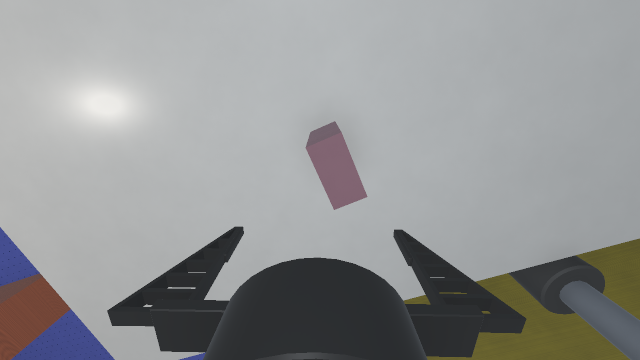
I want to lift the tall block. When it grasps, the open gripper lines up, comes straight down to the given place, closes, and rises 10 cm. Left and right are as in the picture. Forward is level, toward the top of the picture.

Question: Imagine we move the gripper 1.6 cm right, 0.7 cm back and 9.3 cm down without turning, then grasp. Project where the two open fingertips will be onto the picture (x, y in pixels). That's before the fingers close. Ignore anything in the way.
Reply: [284, 192] and [384, 194]

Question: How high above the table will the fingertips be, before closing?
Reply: 5.8 cm

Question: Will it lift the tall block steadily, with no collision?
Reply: No
